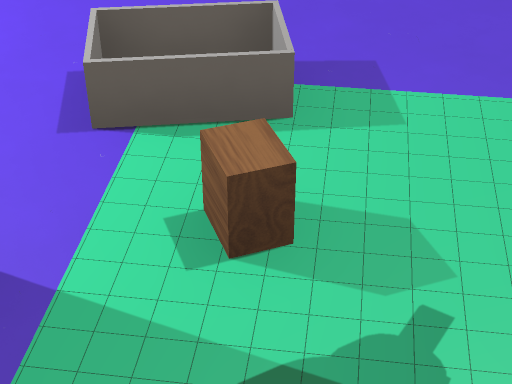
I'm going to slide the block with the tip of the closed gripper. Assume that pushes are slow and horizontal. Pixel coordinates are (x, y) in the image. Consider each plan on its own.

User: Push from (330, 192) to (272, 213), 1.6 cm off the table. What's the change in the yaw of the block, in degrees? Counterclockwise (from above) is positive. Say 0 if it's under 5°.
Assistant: -35

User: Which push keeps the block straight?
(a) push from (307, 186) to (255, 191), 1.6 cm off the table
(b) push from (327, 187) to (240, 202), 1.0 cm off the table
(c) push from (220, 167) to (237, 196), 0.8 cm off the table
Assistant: (c)

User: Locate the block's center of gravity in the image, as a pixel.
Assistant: (247, 187)

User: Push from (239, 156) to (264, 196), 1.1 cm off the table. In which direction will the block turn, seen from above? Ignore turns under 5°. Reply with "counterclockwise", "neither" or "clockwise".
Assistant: clockwise

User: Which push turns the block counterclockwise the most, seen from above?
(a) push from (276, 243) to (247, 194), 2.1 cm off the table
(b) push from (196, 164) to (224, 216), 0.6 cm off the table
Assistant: (b)

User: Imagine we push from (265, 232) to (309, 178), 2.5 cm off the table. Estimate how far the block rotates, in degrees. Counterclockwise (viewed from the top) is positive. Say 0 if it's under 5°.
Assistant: 38
